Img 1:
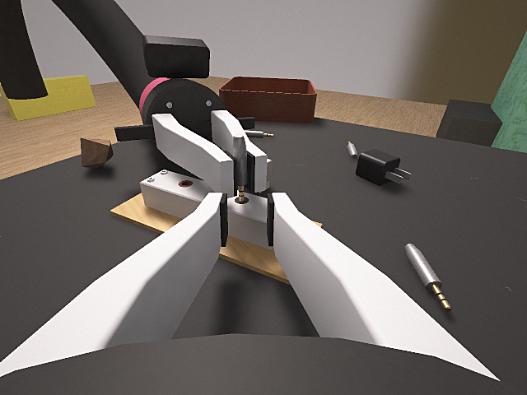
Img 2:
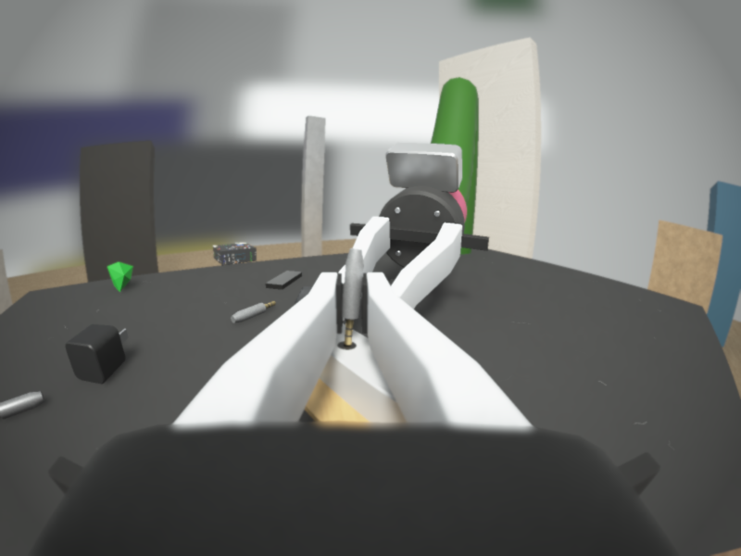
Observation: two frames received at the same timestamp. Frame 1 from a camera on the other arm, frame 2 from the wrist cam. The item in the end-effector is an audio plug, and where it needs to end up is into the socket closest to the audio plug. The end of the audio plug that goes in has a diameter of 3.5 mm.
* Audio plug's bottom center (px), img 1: (241, 200)
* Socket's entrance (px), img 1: (241, 200)
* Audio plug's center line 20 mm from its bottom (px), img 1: (240, 173)
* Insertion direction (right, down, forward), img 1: [-0.03, 0.85, 0.53]
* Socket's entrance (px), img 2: (347, 345)
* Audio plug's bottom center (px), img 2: (347, 344)
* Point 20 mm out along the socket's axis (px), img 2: (347, 305)
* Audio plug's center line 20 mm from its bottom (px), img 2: (351, 303)
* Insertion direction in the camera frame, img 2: [-0.04, 0.96, 0.26]
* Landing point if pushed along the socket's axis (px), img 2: (347, 344)
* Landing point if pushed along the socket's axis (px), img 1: (241, 200)

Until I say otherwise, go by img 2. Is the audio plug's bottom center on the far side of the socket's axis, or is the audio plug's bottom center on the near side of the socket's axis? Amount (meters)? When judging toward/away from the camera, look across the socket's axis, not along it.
Far side, 0.001 m

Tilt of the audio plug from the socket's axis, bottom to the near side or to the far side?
Near side

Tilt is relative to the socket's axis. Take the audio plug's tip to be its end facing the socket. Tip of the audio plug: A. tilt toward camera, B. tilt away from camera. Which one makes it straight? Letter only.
B

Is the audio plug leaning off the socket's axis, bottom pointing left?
Yes
